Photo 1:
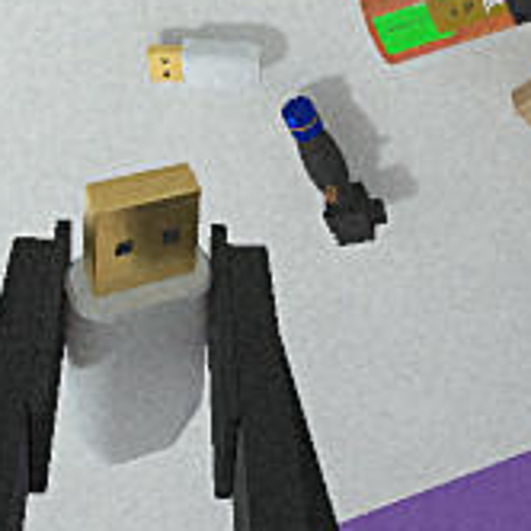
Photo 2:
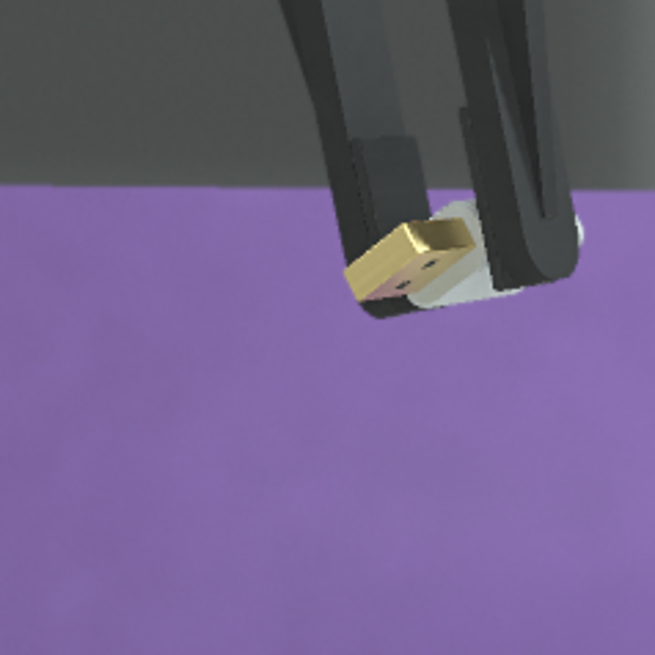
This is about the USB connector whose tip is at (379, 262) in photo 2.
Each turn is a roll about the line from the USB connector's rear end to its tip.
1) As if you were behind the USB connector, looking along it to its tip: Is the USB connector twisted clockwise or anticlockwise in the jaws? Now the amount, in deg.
clockwise, 20°
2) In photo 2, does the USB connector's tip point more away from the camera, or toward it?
toward
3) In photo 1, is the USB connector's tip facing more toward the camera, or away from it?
toward
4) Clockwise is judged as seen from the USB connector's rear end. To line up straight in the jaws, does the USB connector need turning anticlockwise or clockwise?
anticlockwise
